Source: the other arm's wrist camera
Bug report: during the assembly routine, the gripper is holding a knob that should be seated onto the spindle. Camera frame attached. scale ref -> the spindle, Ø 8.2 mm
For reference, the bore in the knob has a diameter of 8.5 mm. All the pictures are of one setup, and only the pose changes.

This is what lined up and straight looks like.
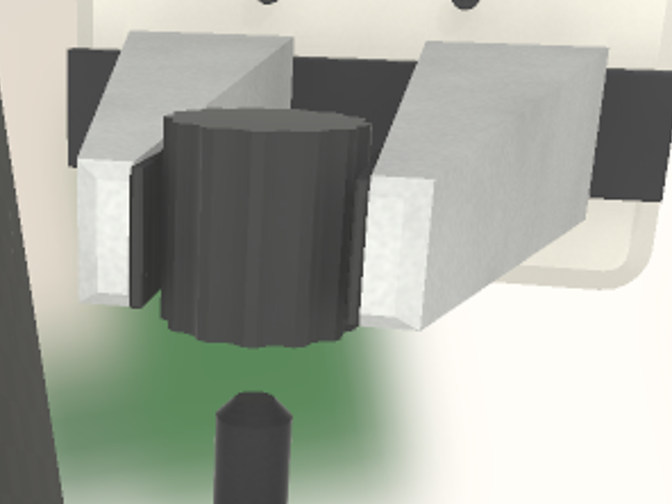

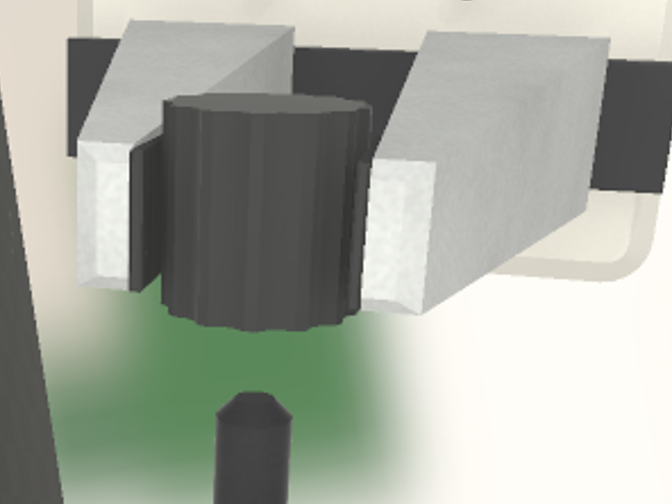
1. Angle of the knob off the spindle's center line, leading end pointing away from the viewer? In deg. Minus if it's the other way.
-0.1

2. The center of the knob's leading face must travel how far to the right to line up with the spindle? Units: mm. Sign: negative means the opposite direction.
0.0

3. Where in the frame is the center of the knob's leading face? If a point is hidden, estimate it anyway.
[259, 304]

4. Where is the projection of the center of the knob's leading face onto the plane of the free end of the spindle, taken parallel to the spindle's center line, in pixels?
[255, 397]

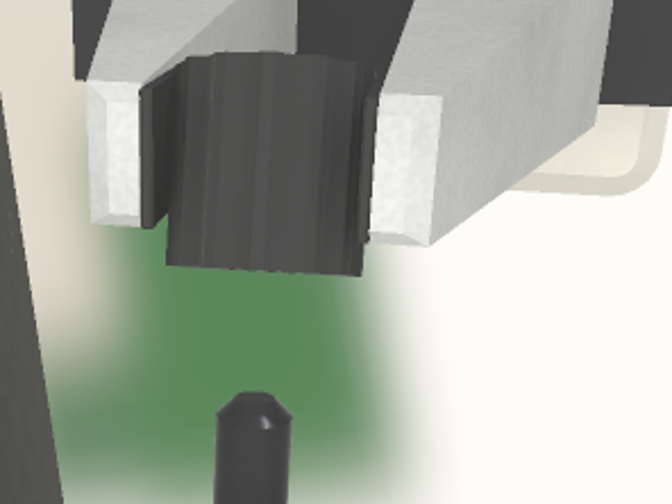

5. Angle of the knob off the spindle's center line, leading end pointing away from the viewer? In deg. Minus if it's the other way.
-13.8

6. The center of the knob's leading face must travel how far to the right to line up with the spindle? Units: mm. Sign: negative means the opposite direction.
-0.3

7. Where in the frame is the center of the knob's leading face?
[263, 271]

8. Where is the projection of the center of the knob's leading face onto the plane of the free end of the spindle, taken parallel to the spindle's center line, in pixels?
[257, 392]

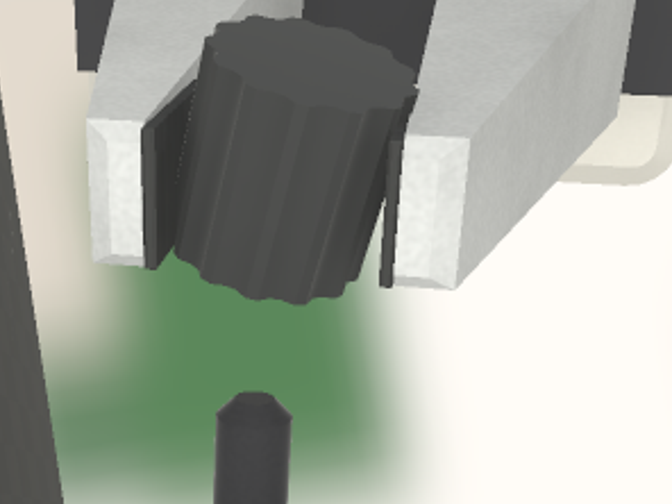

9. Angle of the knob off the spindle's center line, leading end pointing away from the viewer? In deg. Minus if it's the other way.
18.5

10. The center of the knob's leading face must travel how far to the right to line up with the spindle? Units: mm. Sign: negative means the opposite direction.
-0.2

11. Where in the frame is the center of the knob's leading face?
[263, 247]

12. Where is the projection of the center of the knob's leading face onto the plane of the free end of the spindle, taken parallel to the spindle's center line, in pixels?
[257, 392]

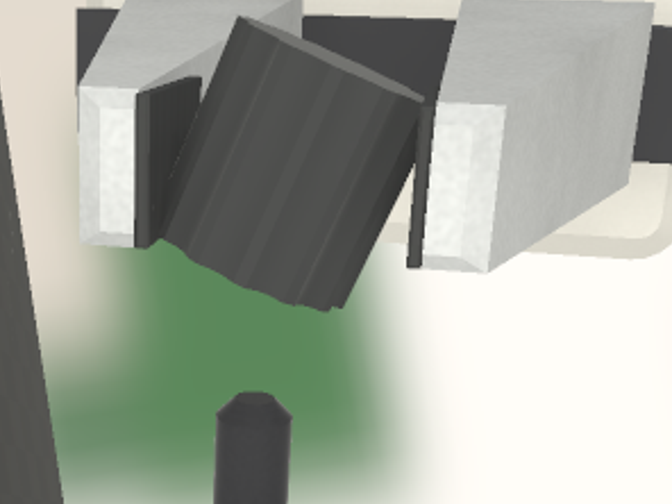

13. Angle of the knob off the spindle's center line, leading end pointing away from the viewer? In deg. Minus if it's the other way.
1.0

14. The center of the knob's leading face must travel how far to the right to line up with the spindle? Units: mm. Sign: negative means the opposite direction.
1.2

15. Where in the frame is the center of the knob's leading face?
[249, 261]

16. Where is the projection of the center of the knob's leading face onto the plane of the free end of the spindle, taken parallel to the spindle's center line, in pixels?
[242, 416]
